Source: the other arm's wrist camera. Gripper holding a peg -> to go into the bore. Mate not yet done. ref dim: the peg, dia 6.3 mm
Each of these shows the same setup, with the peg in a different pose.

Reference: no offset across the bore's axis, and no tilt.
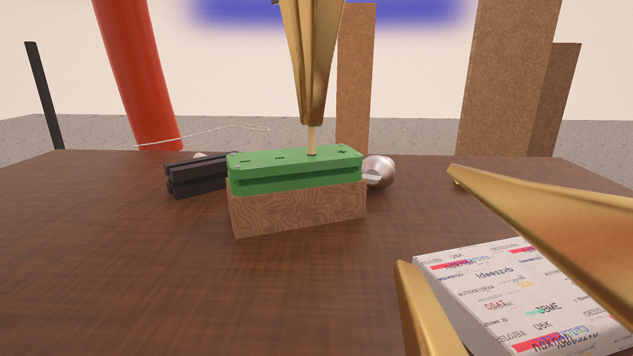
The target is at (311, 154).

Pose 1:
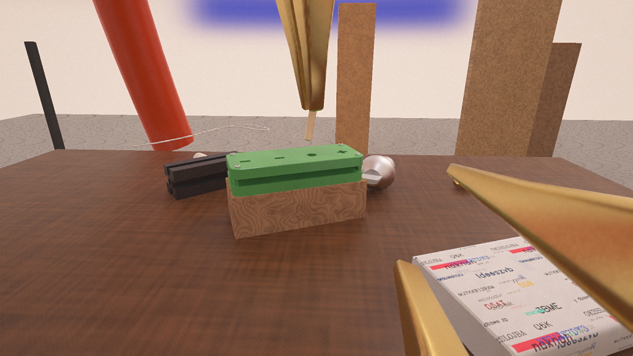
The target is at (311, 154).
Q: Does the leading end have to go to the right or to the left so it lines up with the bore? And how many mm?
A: 3 mm right

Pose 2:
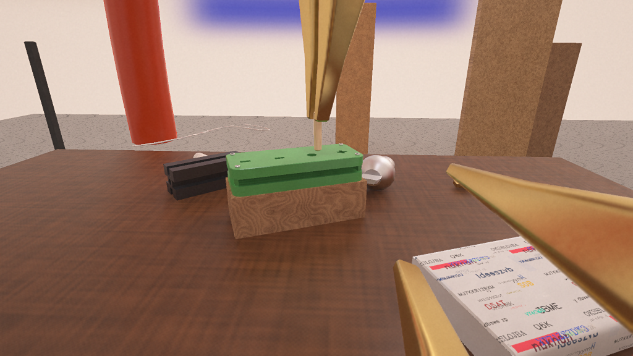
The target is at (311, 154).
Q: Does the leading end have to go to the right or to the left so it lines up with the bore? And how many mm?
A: 5 mm left

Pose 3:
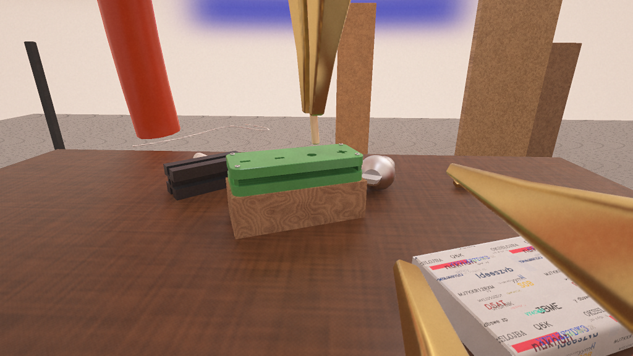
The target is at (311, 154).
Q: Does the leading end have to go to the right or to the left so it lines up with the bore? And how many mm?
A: 3 mm left

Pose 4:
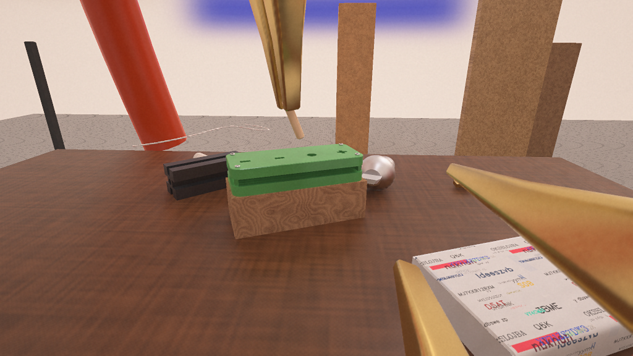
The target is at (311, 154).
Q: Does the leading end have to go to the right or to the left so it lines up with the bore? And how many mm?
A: 8 mm right

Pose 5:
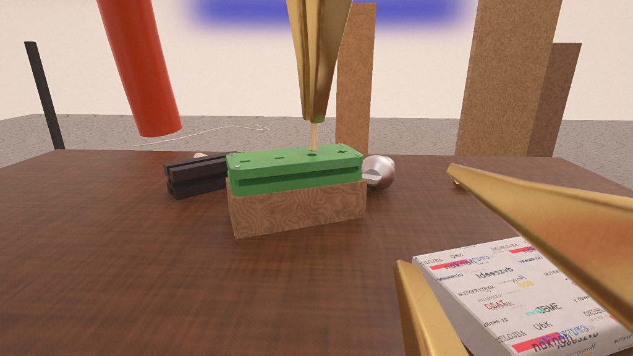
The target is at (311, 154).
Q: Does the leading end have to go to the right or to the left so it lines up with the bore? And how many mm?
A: 1 mm left
